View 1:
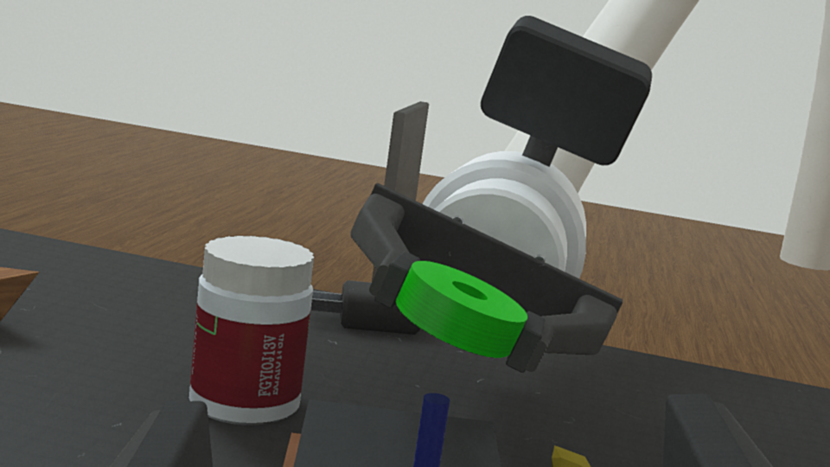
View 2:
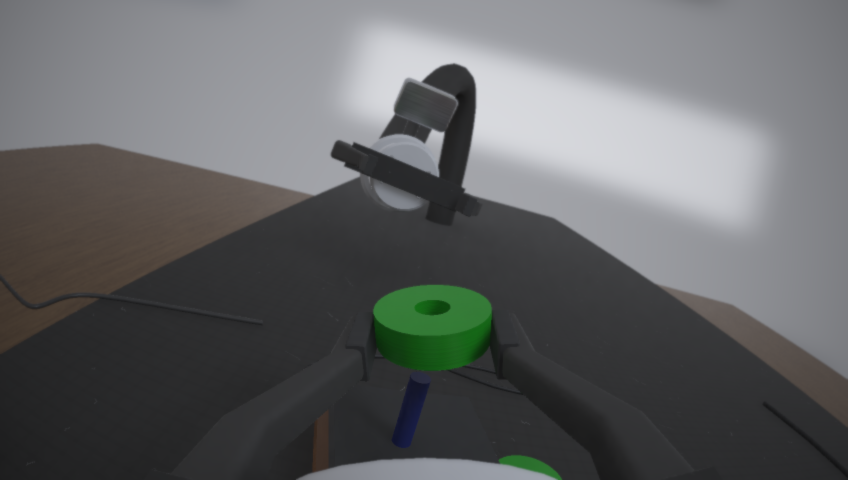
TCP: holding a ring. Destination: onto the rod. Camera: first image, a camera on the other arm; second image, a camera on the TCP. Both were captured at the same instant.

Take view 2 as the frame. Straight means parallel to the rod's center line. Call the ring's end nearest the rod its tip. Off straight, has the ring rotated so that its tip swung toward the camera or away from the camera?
Away from the camera
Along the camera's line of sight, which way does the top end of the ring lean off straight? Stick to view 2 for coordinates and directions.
Toward the camera
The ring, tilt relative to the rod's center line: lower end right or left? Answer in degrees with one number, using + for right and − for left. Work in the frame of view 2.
+15
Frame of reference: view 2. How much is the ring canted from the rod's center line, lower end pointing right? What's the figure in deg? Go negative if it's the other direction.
+15
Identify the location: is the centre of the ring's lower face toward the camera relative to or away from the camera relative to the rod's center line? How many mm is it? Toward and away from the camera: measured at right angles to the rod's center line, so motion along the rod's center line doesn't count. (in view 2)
Toward, 9 mm
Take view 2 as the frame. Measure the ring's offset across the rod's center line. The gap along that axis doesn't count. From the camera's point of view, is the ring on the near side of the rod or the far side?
The near side.
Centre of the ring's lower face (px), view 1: (453, 326)
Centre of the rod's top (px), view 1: (436, 398)
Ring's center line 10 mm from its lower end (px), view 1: (467, 296)
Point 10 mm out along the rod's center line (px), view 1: (441, 366)
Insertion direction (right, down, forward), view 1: [-0.13, 0.96, 0.24]
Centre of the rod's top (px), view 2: (420, 377)
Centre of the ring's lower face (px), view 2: (433, 340)
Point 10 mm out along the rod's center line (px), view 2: (427, 354)
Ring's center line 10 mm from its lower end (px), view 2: (432, 312)
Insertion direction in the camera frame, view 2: [-0.25, 0.95, 0.21]
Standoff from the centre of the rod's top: 20 mm
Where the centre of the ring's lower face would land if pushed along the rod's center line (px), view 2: (418, 389)
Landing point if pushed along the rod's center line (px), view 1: (443, 388)
